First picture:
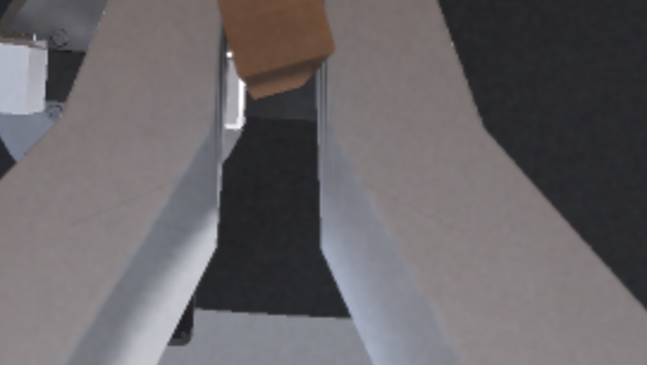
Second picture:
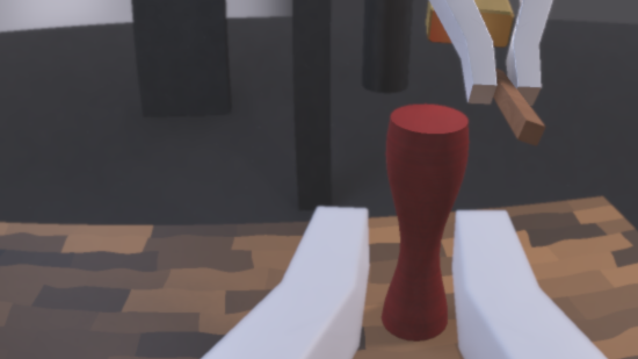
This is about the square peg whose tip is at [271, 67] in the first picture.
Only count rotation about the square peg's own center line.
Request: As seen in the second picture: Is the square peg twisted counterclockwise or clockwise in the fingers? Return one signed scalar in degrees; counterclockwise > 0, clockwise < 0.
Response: -17
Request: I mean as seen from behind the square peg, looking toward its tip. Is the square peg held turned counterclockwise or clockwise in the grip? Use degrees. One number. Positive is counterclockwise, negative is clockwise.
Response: 17
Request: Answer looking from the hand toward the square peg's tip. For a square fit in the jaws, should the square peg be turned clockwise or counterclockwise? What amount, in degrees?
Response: clockwise, 17°
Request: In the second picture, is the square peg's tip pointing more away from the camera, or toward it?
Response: toward
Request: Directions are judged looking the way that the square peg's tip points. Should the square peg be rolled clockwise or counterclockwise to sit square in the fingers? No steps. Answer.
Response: clockwise
